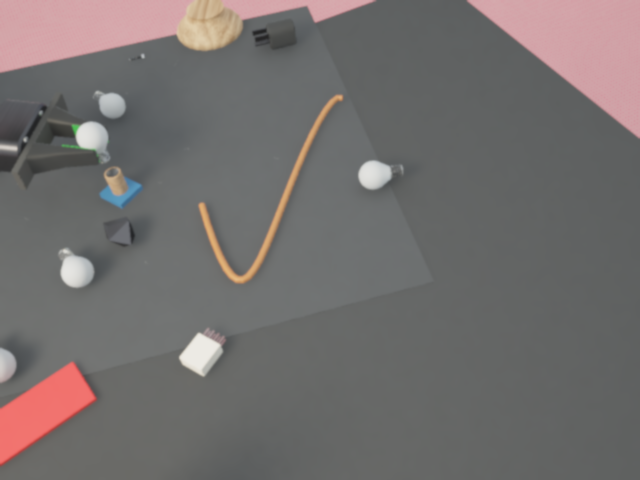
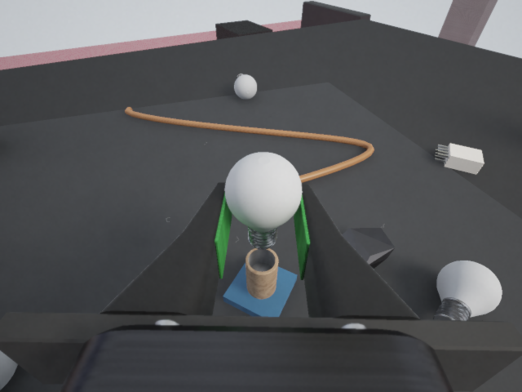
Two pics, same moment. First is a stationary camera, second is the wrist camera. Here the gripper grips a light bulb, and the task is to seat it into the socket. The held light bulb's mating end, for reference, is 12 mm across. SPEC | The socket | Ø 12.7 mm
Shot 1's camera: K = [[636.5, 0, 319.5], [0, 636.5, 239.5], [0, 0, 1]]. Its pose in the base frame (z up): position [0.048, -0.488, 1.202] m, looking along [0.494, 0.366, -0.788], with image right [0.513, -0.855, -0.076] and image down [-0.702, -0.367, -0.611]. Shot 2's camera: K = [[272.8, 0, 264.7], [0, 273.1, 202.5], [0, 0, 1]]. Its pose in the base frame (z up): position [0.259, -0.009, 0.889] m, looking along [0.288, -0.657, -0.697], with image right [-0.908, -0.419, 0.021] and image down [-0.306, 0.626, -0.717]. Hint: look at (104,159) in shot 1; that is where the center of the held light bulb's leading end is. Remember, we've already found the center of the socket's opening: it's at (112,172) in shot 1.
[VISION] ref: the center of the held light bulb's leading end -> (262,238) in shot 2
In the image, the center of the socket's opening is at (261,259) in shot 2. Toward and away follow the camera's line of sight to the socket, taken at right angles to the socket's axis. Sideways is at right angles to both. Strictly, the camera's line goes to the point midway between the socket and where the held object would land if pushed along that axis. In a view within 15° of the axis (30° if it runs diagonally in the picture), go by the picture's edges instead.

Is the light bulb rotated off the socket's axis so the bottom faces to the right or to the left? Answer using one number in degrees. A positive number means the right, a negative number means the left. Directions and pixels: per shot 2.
0.0

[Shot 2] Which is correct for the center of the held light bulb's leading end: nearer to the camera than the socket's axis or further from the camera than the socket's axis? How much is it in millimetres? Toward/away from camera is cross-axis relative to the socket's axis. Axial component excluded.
2 mm nearer

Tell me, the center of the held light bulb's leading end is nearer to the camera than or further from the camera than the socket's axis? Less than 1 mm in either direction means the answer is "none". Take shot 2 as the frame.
nearer

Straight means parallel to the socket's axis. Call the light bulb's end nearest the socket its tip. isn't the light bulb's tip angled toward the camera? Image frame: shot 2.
no

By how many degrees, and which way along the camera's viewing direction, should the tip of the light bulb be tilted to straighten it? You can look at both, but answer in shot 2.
2.0° toward the camera
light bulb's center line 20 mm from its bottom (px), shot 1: (95,143)
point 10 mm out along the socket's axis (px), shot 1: (108,165)
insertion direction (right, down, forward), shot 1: [0.08, 0.61, 0.79]
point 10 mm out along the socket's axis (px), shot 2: (262,246)
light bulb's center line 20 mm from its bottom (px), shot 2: (263,205)
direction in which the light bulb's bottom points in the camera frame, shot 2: [-0.02, 0.69, 0.72]
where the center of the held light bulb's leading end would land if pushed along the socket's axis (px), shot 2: (261,263)
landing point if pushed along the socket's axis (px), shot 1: (110,172)

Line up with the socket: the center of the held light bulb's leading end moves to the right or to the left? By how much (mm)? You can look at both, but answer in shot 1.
1 mm right

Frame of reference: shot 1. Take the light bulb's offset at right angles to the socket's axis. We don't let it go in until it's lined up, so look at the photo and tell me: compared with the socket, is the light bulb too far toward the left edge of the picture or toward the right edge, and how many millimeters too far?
Toward the left edge, 1 mm

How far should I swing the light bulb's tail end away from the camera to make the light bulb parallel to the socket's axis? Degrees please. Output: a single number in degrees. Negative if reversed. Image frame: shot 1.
-1.2
